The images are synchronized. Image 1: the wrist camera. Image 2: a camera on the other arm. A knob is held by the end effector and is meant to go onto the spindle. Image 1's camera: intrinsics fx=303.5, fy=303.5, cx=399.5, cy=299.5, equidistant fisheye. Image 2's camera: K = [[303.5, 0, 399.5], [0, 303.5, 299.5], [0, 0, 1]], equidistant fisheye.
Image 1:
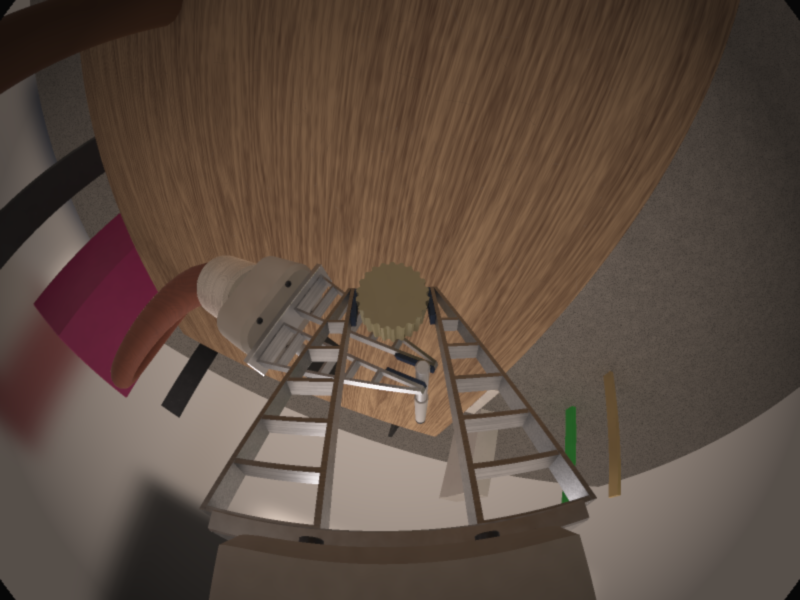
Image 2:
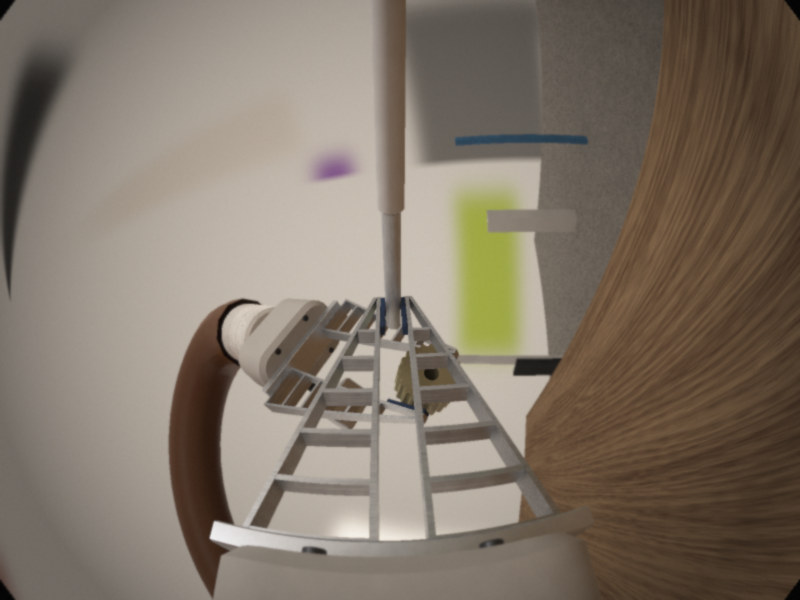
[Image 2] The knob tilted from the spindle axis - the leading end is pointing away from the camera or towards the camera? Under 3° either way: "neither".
Towards
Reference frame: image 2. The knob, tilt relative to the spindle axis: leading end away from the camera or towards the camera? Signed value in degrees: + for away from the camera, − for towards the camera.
-7
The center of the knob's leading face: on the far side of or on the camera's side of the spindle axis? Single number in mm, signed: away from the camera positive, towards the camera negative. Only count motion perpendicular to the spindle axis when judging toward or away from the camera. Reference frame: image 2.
-24
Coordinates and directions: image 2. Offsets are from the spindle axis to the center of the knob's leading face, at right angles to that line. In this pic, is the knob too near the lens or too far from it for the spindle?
Too near
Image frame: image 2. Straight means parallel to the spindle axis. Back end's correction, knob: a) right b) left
a
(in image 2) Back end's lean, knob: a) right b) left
b
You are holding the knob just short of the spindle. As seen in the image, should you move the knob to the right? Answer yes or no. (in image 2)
No
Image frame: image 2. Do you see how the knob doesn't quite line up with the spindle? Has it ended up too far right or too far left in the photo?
It's ended up too far right.
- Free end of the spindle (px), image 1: (422, 366)
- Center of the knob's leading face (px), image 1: (392, 310)
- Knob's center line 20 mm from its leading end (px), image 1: (392, 295)
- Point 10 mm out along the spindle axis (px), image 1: (423, 359)
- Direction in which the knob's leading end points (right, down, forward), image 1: [-0.01, 0.38, 0.93]
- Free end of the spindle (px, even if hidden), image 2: (393, 324)
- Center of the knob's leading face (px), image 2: (431, 373)
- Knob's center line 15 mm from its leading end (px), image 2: (426, 383)
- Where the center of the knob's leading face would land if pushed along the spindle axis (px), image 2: (432, 366)
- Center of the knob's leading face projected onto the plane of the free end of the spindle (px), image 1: (393, 316)
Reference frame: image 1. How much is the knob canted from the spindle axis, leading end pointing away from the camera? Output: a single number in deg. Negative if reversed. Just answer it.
9
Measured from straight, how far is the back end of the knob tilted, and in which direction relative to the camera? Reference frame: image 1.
9°, toward the camera
